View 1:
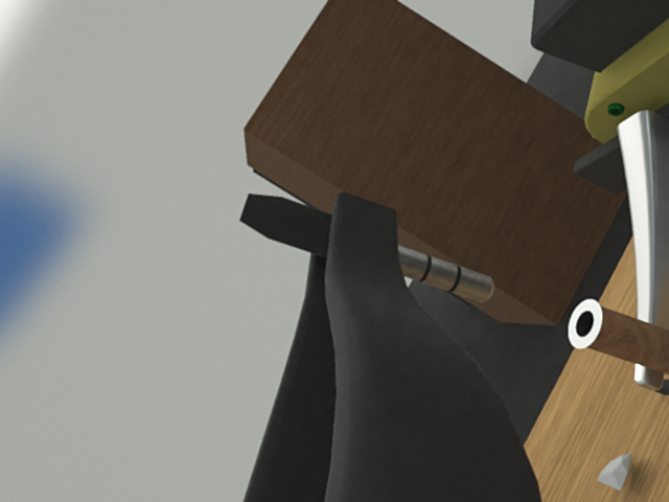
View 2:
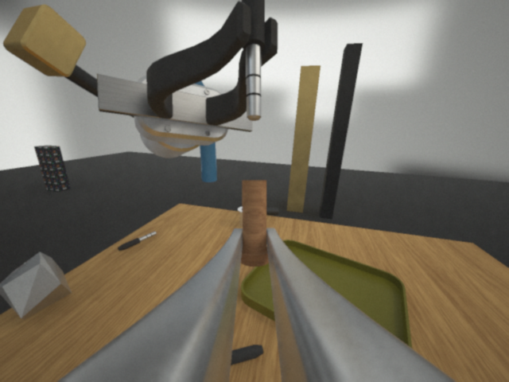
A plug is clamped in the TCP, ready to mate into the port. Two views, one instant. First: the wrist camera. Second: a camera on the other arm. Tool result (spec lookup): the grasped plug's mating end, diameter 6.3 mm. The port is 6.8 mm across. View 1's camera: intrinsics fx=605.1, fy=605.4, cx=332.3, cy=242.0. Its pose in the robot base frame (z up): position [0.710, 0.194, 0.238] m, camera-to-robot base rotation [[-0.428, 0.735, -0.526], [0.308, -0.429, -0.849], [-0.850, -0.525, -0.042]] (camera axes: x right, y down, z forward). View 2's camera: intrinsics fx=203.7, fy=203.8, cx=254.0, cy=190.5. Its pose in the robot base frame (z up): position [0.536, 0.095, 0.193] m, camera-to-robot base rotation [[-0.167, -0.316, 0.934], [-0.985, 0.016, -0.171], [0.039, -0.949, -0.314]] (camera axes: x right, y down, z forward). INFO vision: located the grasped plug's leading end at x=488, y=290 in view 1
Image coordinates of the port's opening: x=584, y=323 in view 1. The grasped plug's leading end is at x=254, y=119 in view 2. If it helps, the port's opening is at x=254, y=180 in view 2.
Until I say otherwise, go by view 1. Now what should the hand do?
It's lined up and straight, so push it straight in.
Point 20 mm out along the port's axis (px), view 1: x=512, y=299
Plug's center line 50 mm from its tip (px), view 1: x=287, y=221
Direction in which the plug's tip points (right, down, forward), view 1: [0.93, 0.32, 0.18]
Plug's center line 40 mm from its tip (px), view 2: x=253, y=21
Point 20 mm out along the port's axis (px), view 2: x=253, y=134
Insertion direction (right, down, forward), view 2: [0.01, 1.00, 0.06]
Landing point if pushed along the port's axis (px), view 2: x=254, y=180
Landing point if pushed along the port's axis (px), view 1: x=584, y=323
